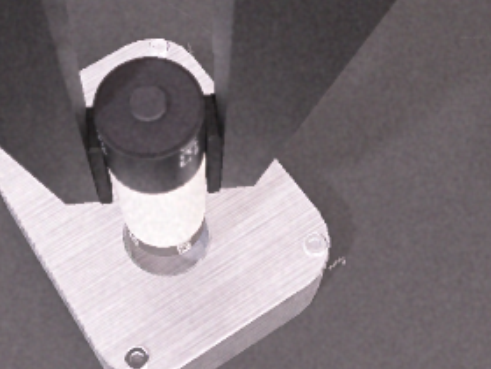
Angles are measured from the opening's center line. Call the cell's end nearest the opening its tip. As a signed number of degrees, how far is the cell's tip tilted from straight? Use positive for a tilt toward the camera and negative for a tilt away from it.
-6.9°

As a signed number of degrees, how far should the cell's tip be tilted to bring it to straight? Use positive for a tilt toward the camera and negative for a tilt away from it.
+6.9°

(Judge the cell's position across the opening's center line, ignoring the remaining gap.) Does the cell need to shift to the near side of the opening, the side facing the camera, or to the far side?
far

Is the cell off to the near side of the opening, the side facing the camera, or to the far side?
near

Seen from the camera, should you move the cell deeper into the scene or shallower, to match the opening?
Deeper
